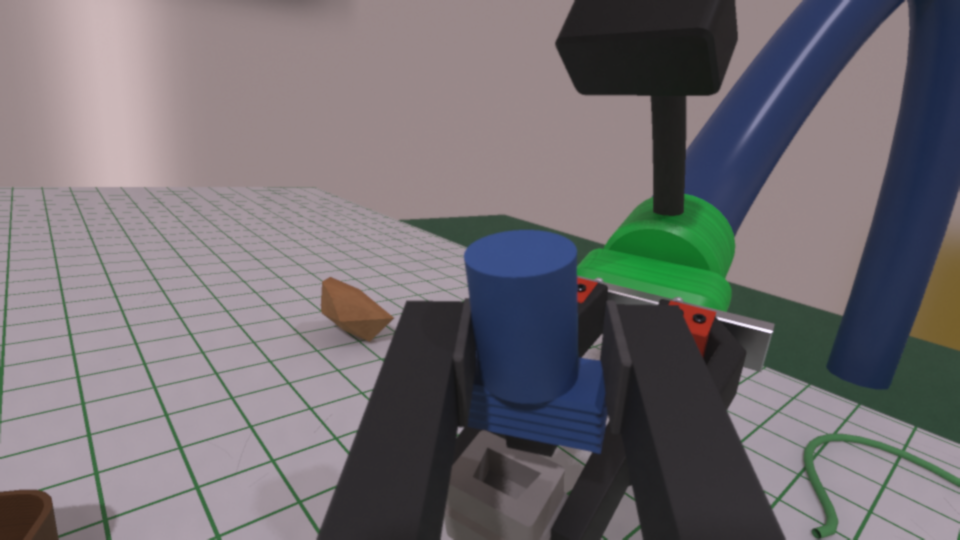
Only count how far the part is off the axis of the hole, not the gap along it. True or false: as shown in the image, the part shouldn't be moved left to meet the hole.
False
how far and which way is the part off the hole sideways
8 mm right
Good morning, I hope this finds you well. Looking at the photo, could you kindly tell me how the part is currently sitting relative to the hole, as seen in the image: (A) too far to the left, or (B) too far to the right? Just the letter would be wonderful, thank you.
B
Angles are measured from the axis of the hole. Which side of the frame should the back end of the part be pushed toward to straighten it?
Right
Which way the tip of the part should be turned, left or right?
It should be turned to the left.
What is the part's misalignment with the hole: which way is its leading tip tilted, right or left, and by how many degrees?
Right, 2 degrees
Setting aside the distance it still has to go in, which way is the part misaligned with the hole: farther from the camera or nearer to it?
Farther
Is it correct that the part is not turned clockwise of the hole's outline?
Yes
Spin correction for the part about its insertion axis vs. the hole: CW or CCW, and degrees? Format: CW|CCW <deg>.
CW 13
